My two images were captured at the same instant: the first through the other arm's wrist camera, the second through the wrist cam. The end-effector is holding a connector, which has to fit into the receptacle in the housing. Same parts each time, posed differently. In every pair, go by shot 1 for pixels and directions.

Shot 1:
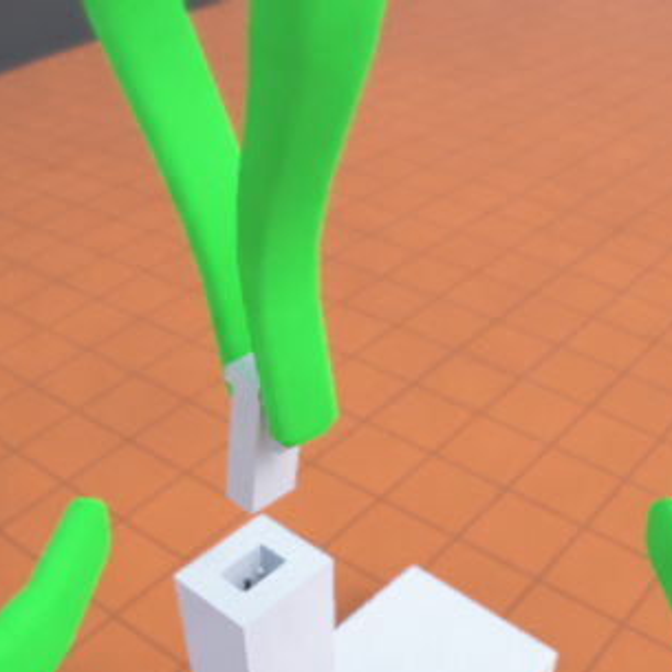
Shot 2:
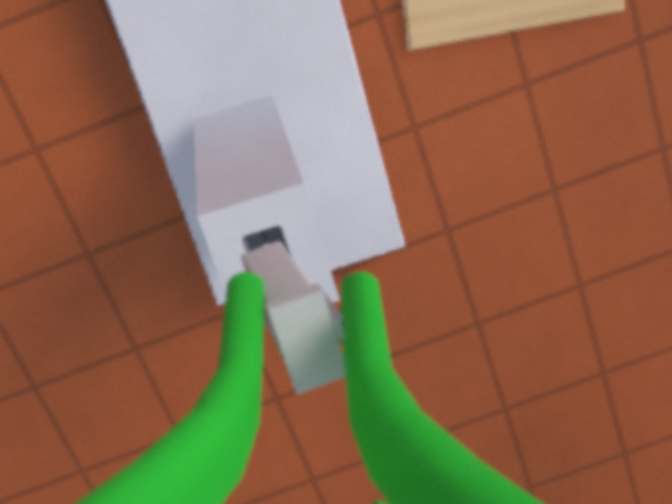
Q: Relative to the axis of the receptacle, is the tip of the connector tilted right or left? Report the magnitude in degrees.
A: left, 7°
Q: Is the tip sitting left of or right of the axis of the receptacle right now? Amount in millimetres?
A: right, 1.9 mm
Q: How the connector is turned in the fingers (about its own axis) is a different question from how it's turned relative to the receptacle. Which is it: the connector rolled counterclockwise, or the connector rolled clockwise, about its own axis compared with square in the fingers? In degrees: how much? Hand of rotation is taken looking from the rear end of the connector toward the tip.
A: counterclockwise, 17°
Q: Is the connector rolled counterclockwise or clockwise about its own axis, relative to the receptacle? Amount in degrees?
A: 0°
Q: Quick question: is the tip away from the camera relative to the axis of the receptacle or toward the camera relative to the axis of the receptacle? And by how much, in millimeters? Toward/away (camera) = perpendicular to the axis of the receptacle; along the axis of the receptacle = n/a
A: away, 1.9 mm
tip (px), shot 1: [260, 492]
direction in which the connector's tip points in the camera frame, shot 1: [-0.14, 0.69, 0.71]

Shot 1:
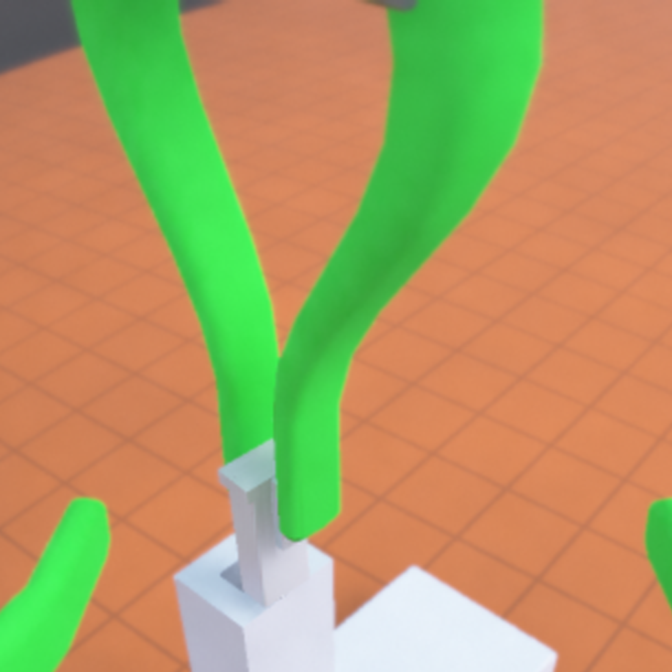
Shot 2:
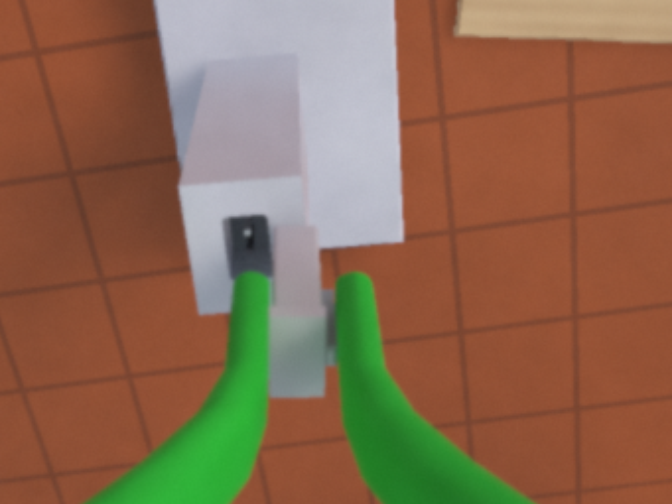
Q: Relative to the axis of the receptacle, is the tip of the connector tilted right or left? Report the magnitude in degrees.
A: right, 1°
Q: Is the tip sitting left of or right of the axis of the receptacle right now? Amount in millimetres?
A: right, 2.9 mm
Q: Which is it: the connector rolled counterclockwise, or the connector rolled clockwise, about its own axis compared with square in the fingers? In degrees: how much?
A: 0°
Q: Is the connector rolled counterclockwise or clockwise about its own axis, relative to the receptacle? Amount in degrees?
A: clockwise, 5°
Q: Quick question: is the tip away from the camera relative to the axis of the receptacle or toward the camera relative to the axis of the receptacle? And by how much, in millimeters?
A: toward, 4.7 mm
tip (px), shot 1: [276, 584]
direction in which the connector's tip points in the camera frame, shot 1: [0.01, 0.72, 0.70]

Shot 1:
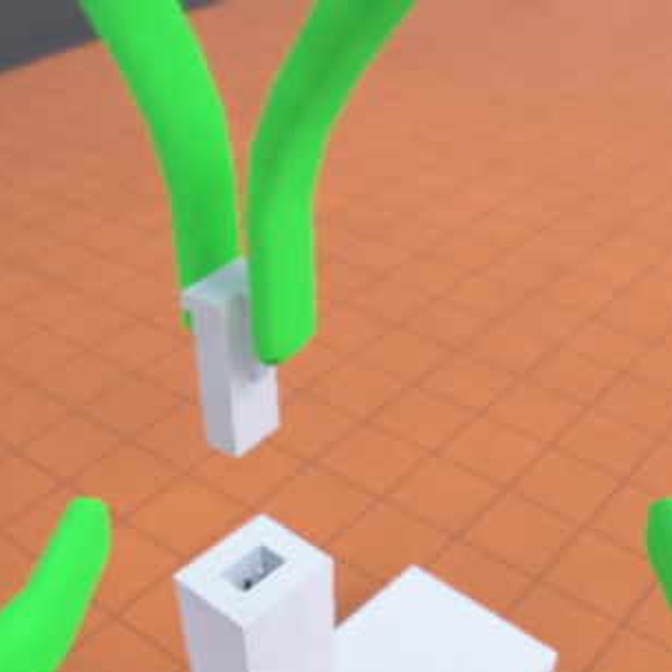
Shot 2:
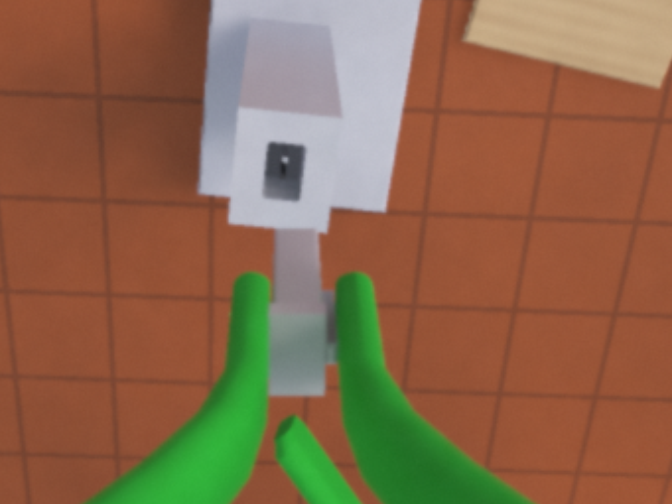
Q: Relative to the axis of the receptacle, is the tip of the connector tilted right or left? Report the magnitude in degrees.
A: 0°
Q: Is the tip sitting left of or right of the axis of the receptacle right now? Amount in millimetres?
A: right, 0.4 mm
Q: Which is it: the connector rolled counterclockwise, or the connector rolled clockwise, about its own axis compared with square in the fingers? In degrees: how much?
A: 0°
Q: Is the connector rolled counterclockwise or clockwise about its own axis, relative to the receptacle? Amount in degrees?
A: counterclockwise, 6°
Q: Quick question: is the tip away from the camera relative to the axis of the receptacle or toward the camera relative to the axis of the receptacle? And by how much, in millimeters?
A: toward, 1.8 mm
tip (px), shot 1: [243, 435]
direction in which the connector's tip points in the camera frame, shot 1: [0.00, 0.73, 0.68]

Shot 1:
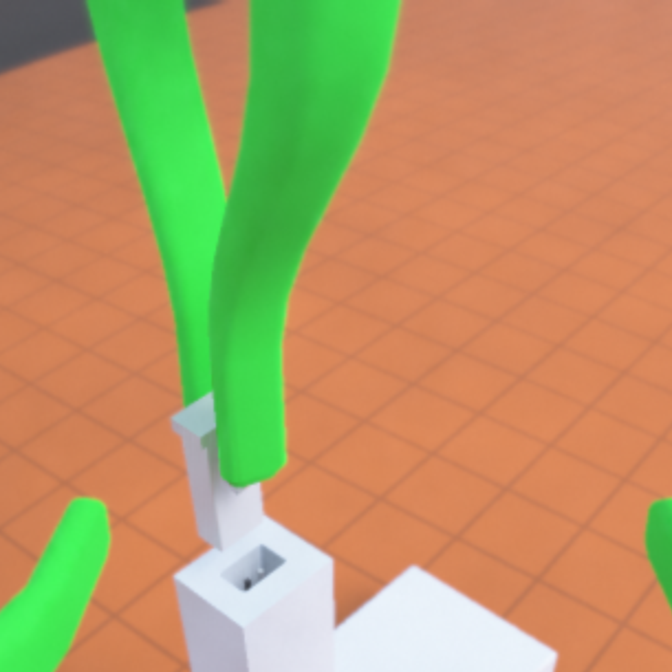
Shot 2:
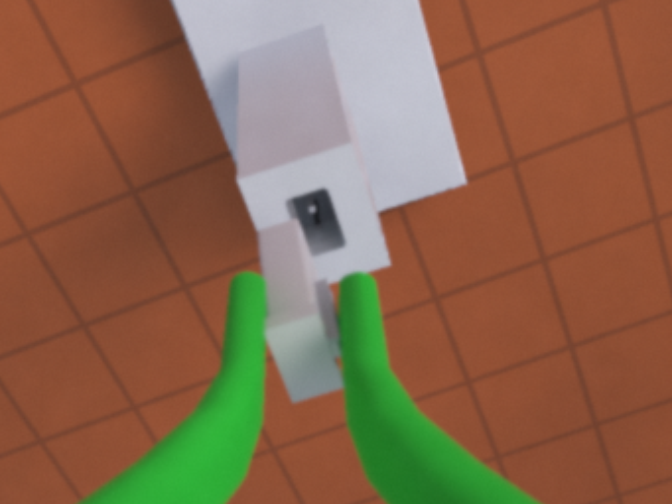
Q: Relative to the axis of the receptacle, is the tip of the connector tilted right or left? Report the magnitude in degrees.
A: right, 1°
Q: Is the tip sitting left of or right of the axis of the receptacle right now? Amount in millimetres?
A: left, 2.3 mm
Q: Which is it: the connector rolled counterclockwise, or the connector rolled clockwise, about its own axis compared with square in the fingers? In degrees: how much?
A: counterclockwise, 18°
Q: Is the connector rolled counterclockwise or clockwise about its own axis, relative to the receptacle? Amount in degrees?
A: clockwise, 1°
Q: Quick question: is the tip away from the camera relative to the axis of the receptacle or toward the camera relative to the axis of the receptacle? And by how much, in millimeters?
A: away, 3.0 mm
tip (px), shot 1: [231, 529]
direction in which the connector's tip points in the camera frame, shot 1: [0.00, 0.69, 0.72]
